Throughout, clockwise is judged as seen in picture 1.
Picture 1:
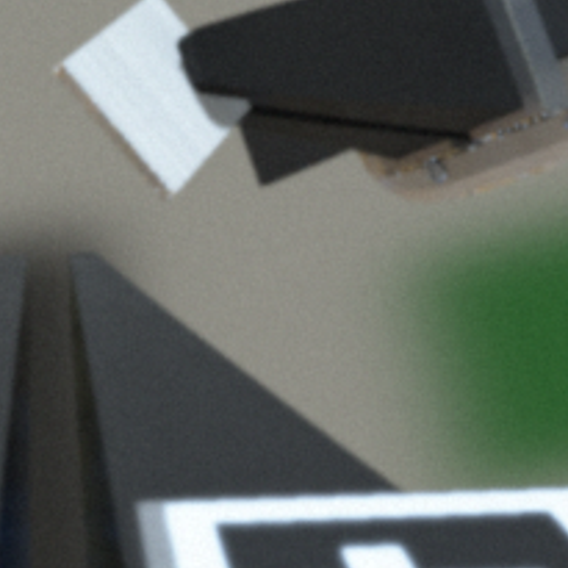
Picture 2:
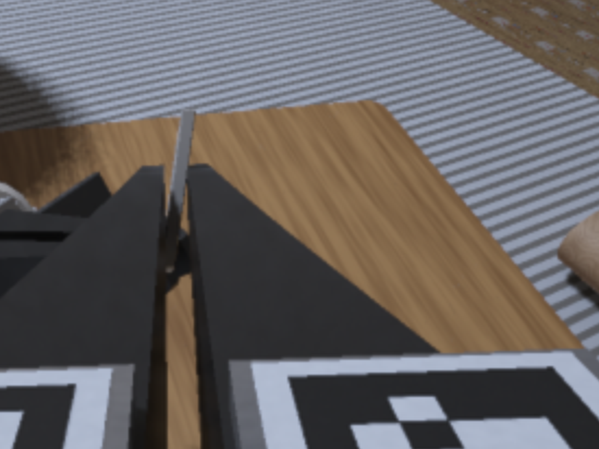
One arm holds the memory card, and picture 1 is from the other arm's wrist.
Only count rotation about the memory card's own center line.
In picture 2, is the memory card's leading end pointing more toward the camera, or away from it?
Away

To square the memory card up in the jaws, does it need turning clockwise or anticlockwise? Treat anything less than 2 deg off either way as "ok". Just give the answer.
Clockwise
